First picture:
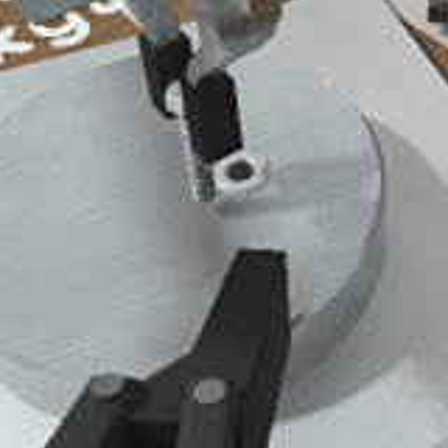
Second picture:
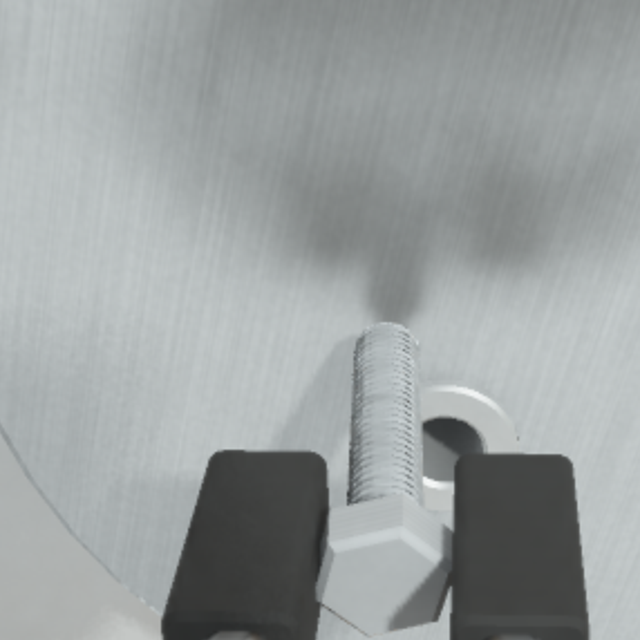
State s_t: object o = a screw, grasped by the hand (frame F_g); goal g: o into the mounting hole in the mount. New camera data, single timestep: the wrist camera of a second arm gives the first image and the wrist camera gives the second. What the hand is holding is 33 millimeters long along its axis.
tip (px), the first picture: [204, 195]
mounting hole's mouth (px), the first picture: [240, 169]
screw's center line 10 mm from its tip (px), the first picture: [200, 164]
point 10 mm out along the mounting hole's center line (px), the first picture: [235, 142]
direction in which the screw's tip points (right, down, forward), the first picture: [-0.03, 0.78, 0.62]
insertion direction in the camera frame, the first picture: [0.00, 0.73, 0.69]
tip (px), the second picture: [387, 349]
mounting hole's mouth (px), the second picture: [445, 452]
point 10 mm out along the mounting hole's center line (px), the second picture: [442, 509]
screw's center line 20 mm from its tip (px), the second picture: [385, 481]
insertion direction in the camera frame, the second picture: [0.01, -0.54, 0.84]
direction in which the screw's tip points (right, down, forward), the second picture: [-0.03, -0.60, 0.80]
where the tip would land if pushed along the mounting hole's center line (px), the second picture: [389, 331]
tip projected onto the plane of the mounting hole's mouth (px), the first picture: [207, 205]
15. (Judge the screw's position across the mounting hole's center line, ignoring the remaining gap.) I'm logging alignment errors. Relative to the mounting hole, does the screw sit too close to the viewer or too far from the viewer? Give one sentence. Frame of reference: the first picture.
It sits too close to the viewer.
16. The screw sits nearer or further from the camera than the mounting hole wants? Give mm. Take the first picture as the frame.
Nearer, 9.8 mm.
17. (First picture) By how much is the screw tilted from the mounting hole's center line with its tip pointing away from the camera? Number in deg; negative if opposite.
-4
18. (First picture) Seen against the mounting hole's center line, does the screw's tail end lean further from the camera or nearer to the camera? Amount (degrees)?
4° further
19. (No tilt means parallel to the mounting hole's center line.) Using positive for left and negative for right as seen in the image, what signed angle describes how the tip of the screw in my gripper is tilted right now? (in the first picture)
3°
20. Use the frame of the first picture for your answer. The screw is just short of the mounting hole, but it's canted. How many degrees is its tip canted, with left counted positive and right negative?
+3°
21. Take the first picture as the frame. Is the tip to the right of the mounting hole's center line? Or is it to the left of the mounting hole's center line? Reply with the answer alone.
left
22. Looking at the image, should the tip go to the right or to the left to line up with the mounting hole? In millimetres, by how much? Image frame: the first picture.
10.0 mm right
